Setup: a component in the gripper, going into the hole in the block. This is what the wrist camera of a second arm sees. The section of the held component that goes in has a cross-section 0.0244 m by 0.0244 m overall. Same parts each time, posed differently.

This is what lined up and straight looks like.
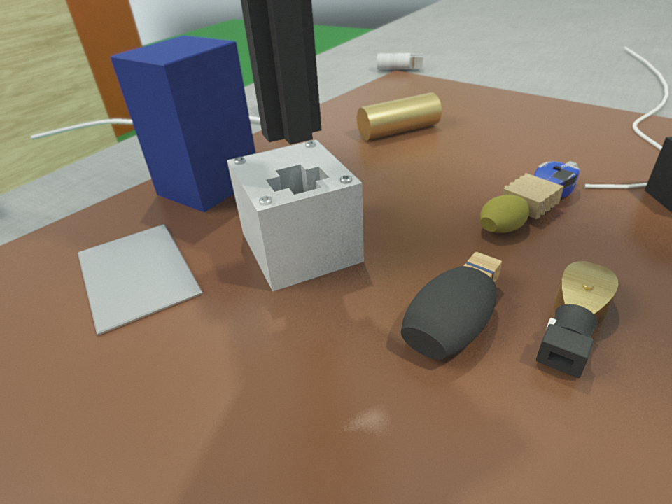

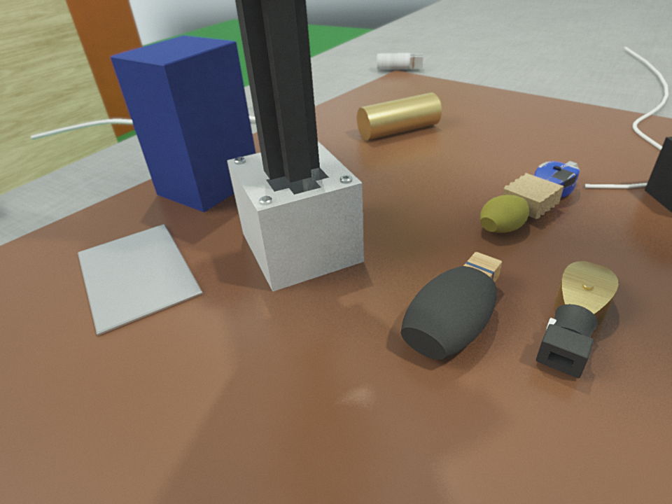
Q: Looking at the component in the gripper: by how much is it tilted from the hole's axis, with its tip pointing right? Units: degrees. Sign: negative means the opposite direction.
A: 0

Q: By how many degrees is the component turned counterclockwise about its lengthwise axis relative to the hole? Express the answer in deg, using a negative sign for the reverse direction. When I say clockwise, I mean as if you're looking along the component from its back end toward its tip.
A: 0

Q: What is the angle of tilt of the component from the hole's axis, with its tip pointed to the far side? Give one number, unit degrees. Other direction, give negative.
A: 0
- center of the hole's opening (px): (297, 178)
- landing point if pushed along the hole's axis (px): (293, 178)

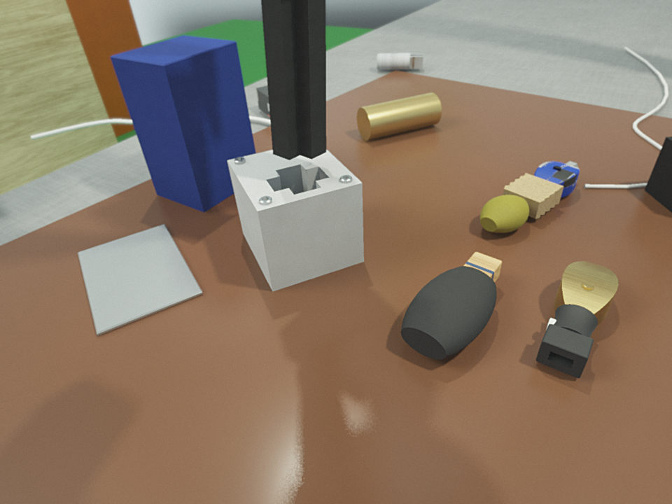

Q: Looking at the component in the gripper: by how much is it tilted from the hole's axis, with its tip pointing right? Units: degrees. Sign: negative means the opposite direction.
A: -4

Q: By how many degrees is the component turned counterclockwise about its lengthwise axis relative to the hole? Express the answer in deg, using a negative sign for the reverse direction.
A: 27

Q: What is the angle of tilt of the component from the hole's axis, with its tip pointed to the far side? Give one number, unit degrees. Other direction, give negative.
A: -1
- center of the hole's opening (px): (297, 178)
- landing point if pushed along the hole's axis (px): (301, 171)

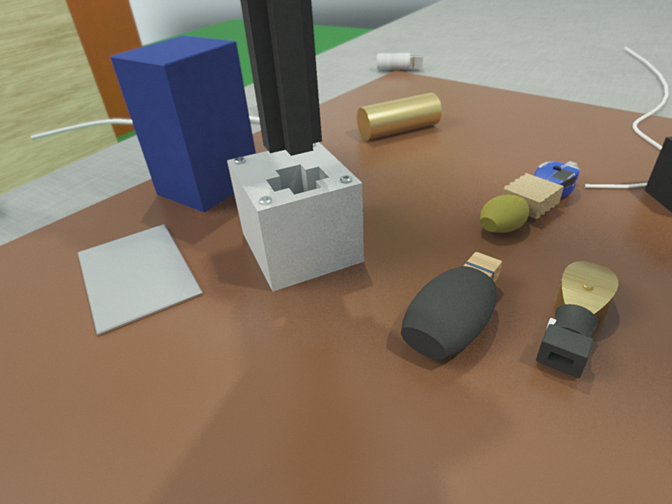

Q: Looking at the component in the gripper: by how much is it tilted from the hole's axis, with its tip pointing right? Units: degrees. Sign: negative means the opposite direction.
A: 0

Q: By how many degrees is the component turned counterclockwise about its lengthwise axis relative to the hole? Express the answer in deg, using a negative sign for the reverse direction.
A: 0

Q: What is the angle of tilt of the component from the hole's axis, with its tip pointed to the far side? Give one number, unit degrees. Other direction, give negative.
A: 0
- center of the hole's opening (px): (297, 178)
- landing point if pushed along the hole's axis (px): (297, 179)

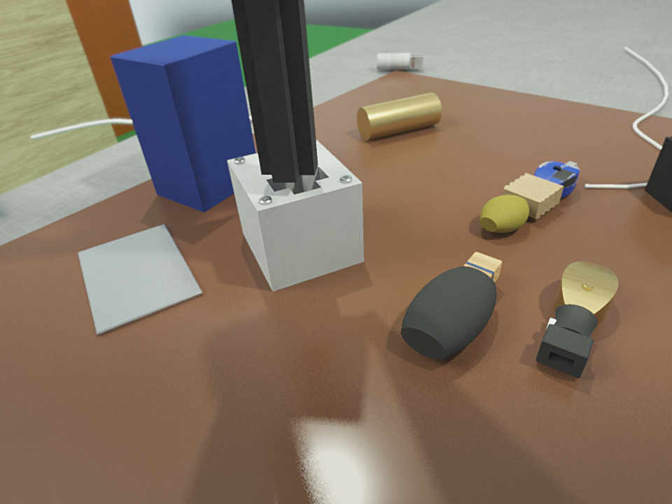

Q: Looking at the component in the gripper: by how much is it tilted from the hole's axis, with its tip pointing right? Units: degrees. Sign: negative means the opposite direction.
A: 0

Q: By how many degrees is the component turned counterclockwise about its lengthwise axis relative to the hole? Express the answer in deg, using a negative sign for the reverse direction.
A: -31

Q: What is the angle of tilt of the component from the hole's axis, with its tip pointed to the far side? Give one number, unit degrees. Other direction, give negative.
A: 0
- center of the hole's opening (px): (297, 178)
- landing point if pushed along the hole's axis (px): (291, 183)

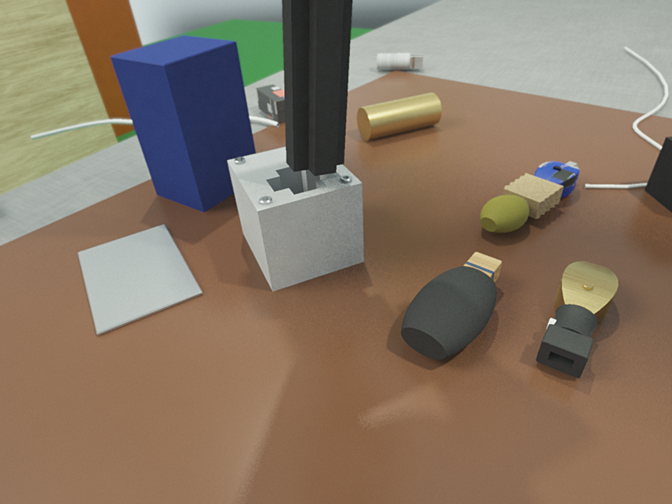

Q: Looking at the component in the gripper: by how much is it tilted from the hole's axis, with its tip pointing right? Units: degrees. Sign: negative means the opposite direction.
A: -6

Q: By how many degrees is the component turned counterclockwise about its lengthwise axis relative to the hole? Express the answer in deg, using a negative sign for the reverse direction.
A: 0

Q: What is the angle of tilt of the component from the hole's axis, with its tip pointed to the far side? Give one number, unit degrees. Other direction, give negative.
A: -2
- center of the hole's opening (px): (297, 178)
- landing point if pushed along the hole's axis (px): (316, 179)
